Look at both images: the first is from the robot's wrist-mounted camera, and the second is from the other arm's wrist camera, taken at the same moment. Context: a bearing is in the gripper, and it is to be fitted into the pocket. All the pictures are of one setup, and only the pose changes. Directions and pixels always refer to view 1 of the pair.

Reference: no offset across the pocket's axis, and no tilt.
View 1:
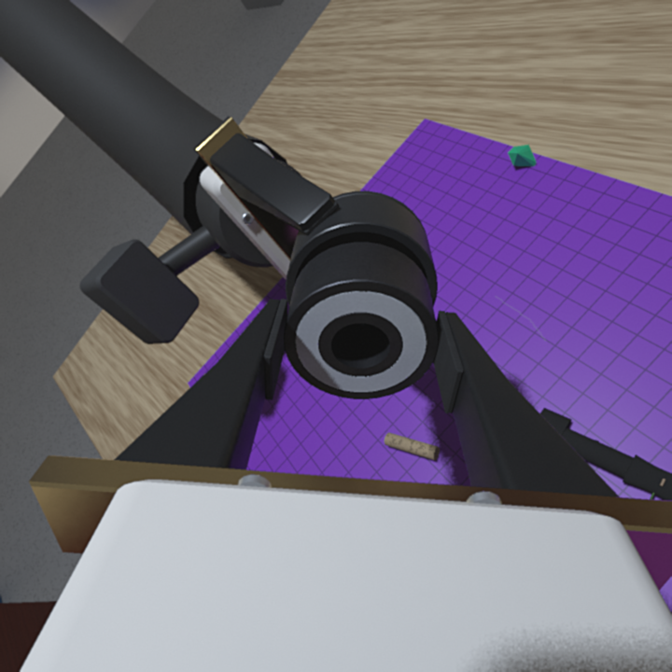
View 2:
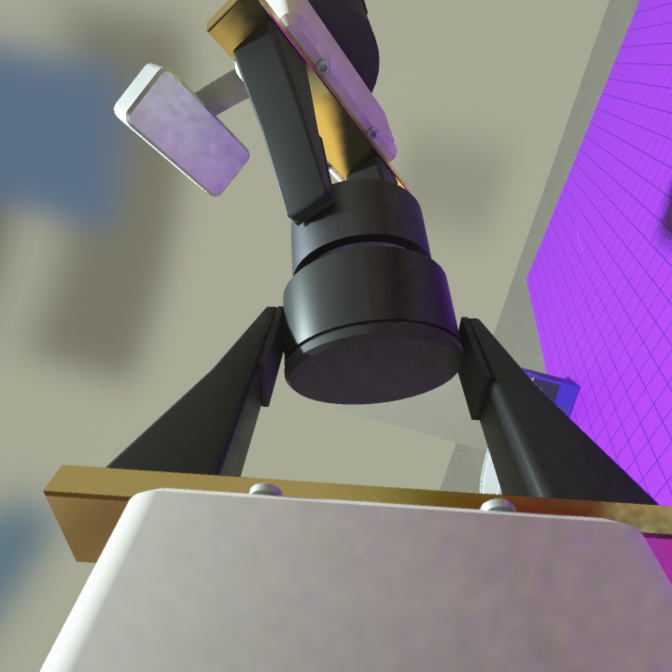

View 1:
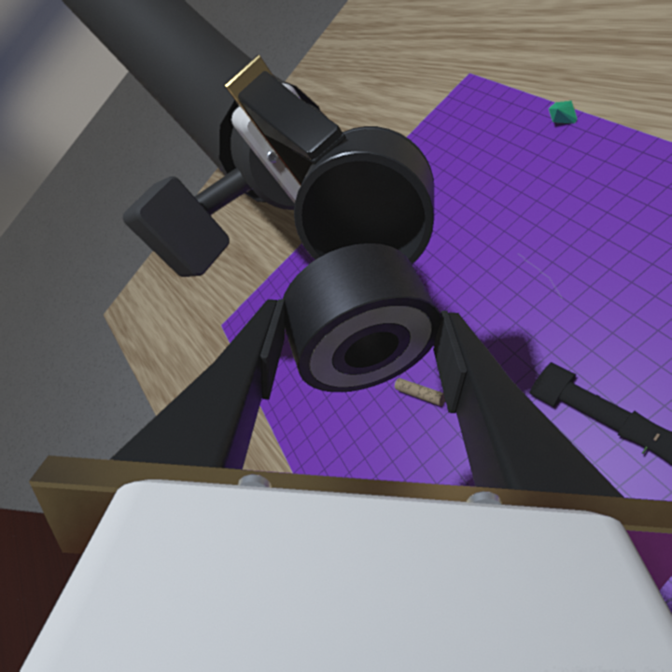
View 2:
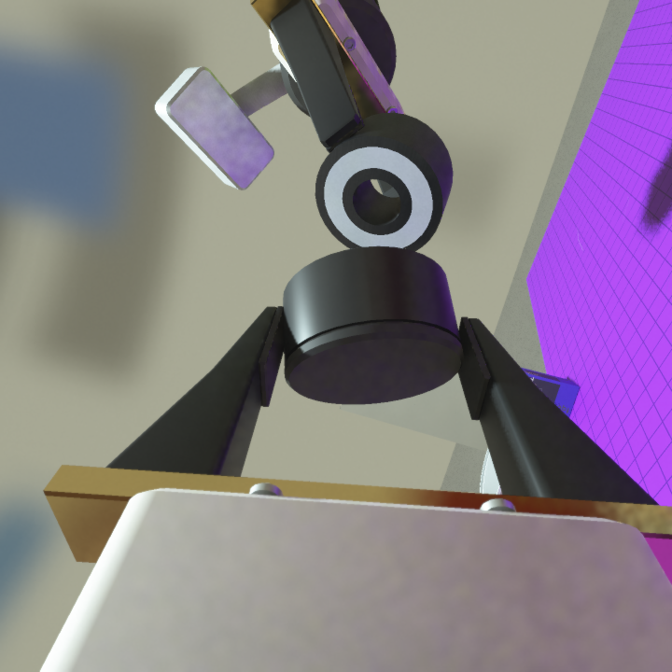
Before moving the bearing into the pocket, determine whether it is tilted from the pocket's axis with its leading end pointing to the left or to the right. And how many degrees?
left, 28.4°
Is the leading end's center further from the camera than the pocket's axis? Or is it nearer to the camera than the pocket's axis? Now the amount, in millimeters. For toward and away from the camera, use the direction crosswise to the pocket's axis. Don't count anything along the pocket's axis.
further, 7.7 mm
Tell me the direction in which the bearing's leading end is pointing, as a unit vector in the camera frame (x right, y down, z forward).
[-0.30, -0.76, 0.57]
